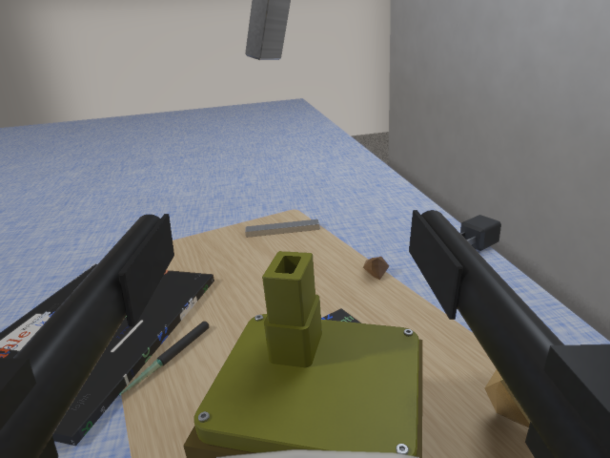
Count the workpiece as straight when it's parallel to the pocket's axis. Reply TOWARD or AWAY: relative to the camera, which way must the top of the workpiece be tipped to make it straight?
AWAY
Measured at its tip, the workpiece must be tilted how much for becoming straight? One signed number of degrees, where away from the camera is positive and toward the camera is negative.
-4.8°
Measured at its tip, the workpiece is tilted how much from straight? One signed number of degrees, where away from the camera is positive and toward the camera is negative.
+4.8°
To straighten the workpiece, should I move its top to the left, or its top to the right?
Top to the left
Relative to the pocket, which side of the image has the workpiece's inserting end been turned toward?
Left
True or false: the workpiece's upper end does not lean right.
false
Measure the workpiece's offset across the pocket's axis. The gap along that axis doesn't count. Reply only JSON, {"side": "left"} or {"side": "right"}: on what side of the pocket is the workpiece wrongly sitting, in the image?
{"side": "left"}
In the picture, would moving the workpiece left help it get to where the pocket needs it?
No
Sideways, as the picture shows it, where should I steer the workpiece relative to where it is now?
Further right
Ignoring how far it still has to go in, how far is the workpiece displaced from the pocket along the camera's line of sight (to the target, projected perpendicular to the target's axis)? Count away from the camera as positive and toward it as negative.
+3.3 mm
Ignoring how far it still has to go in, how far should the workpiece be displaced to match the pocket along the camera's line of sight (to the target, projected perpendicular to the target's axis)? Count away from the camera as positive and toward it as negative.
-3.3 mm
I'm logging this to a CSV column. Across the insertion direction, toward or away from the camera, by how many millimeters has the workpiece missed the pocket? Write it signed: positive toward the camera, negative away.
-3.3
